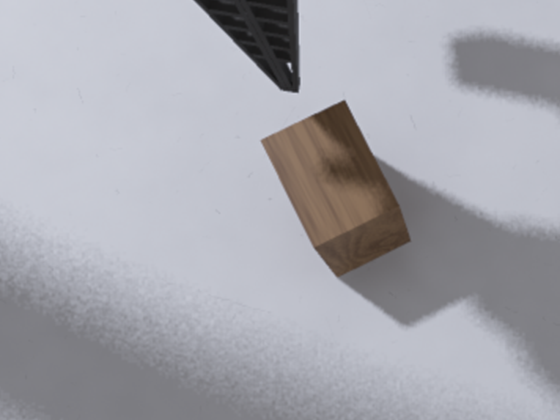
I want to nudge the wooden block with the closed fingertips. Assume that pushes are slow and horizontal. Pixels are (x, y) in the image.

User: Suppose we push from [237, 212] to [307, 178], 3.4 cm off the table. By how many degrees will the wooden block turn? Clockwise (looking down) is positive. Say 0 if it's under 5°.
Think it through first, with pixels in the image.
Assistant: In the image, it goes mostly right.
The center of mass is at [340, 194]. Projected to the push's height, it's at [336, 187].
The push's line passes above the center of mass.
Pushing right, above the center of mass, turns it clockwise.
Answer: 16
